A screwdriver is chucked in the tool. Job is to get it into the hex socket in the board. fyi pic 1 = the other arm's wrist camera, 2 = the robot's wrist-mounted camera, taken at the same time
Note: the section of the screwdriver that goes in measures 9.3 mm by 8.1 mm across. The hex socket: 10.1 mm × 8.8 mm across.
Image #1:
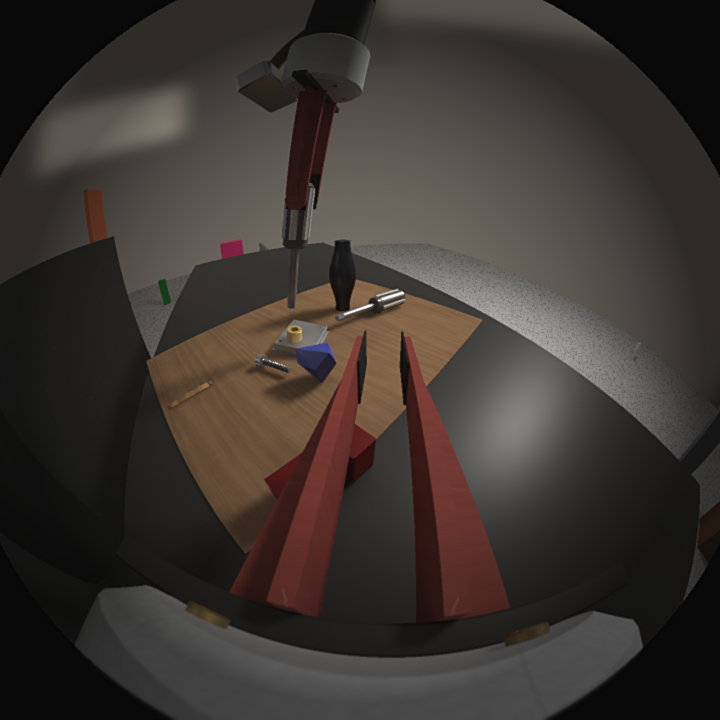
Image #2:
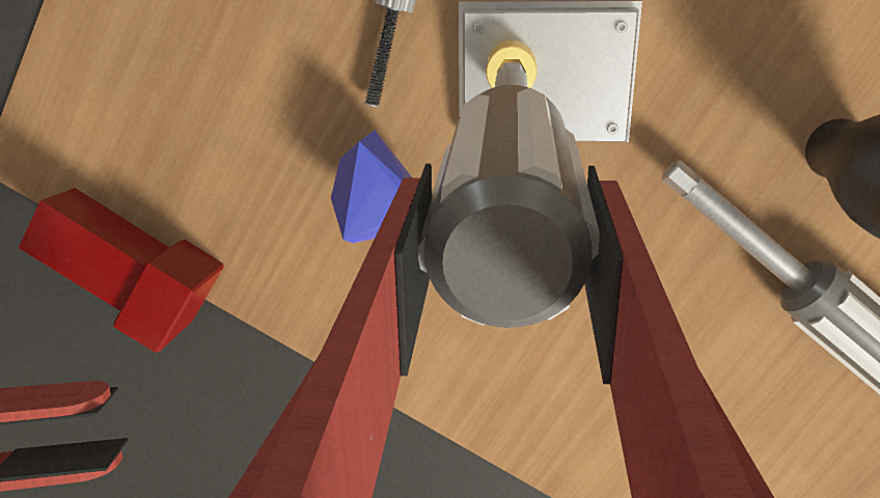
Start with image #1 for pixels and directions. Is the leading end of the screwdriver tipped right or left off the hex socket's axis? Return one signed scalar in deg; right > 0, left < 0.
0
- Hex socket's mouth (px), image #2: (511, 72)
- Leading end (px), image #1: (291, 307)
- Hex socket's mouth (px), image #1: (294, 329)
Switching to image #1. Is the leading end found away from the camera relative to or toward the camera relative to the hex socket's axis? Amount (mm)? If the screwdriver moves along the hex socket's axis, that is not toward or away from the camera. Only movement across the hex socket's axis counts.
Away, 1.6 mm
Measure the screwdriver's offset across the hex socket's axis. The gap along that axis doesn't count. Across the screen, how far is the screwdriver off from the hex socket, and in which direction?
3.8 mm to the left
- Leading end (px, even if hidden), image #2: (511, 75)
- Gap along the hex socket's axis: 26.3 mm
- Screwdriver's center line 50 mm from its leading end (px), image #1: (293, 262)
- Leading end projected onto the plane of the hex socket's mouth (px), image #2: (511, 59)
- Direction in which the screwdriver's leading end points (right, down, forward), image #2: [0.09, -0.42, 0.90]
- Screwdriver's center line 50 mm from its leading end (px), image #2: (510, 118)
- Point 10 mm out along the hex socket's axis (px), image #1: (294, 321)
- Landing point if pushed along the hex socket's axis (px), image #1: (291, 328)
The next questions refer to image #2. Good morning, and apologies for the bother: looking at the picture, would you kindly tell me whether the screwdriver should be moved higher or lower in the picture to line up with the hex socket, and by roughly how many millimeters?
Lower, by 4.1 mm
